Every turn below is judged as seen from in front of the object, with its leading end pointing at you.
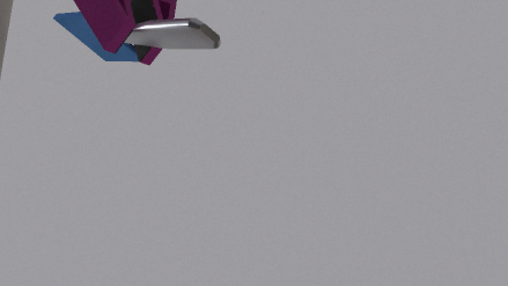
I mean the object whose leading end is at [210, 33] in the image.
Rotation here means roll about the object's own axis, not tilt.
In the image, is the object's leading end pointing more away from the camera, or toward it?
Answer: Toward
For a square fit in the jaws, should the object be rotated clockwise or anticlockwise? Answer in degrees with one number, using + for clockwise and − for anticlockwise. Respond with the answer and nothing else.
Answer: -20.4
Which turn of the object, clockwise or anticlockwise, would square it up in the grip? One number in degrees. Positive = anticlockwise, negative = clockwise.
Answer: +20.4
